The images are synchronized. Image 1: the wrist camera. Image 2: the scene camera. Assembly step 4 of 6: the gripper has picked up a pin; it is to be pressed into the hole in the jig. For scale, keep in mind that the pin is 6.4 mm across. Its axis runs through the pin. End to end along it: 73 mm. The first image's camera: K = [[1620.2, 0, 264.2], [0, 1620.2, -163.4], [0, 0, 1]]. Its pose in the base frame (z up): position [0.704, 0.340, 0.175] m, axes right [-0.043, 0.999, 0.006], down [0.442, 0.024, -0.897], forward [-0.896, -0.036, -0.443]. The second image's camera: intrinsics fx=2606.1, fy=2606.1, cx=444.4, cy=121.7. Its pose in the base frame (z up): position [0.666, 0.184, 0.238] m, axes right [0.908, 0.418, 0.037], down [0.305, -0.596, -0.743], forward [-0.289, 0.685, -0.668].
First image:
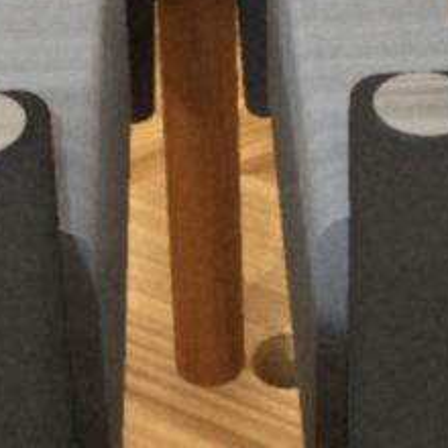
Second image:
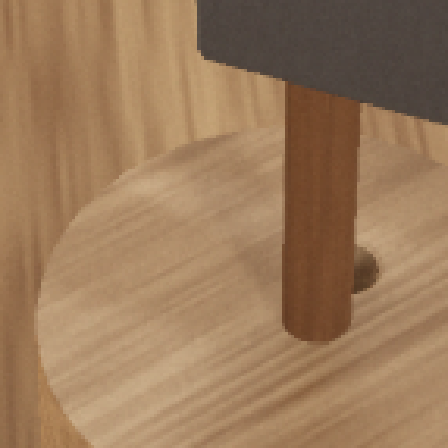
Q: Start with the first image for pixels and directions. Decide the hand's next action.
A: Tilt the pin's rear end 2° toward the viewer, pivoting on its tip. Move the pin 7.1 mm to the right. Then push it straight in.
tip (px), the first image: [210, 360]
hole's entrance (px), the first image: [287, 357]
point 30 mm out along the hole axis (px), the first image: [279, 100]
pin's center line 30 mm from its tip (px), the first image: [199, 94]
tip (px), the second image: [316, 317]
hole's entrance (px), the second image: [343, 265]
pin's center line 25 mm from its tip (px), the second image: [322, 117]
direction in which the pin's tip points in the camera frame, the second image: [-0.05, 0.72, 0.69]
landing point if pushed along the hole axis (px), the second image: [316, 319]
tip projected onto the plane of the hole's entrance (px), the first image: [210, 362]

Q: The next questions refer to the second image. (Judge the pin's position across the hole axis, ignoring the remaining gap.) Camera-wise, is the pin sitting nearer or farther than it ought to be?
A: nearer

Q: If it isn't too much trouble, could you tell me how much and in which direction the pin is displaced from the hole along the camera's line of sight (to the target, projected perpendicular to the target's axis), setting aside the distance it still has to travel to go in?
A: 6.8 mm toward the camera

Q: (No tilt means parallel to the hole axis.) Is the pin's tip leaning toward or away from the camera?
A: It's leaning toward the camera.

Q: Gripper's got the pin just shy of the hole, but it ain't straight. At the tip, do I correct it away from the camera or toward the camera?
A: Away
